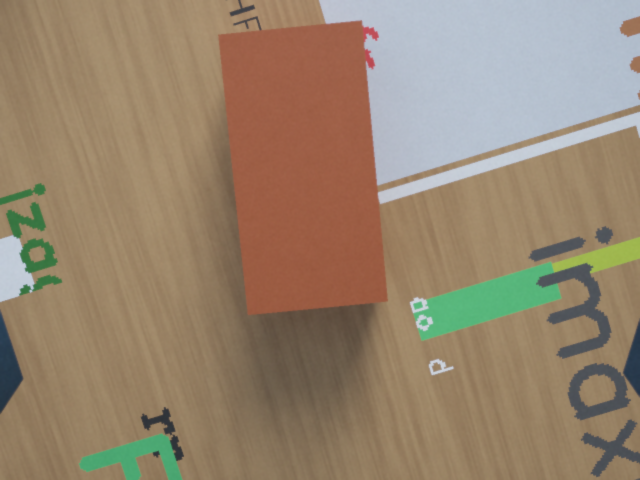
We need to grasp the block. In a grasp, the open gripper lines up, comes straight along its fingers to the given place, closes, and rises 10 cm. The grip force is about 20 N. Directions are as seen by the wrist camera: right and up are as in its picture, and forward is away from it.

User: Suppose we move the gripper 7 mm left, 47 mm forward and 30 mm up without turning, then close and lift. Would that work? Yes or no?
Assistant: No

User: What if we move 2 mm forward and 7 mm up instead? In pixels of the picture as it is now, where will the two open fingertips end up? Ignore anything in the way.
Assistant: [18, 296] and [626, 289]

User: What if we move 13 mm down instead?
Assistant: [12, 416] and [633, 409]
